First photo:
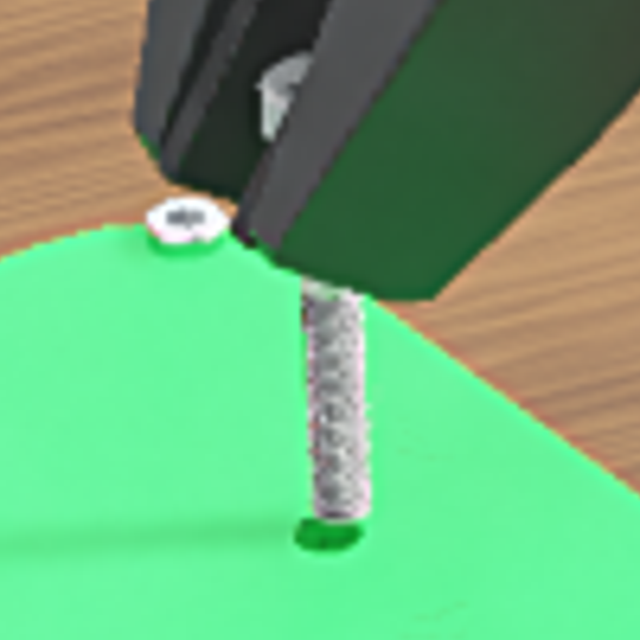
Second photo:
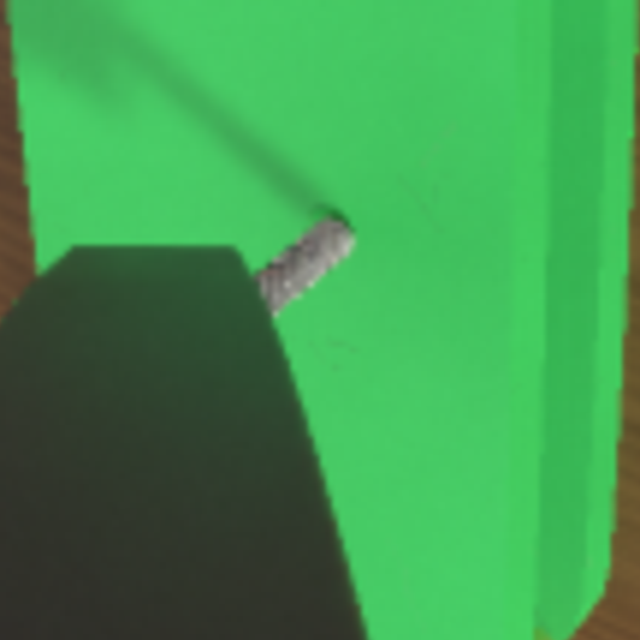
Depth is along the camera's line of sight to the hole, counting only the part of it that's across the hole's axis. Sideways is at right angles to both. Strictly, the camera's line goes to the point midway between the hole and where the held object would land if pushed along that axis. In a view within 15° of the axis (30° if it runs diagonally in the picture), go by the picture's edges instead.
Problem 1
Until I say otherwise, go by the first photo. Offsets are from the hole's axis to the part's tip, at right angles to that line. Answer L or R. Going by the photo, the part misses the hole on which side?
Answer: R
